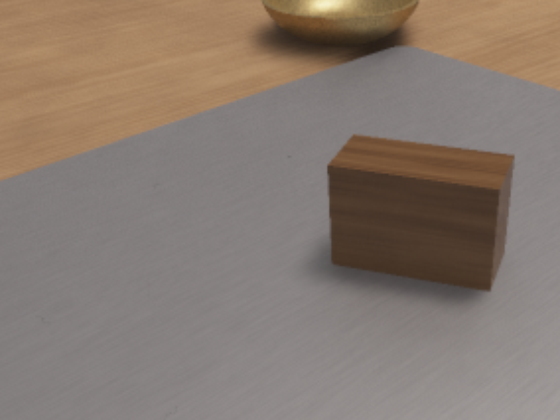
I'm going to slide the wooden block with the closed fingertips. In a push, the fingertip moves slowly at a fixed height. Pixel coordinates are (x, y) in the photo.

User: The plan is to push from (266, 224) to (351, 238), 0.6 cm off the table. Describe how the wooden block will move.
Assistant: It slides along with almost no turn.
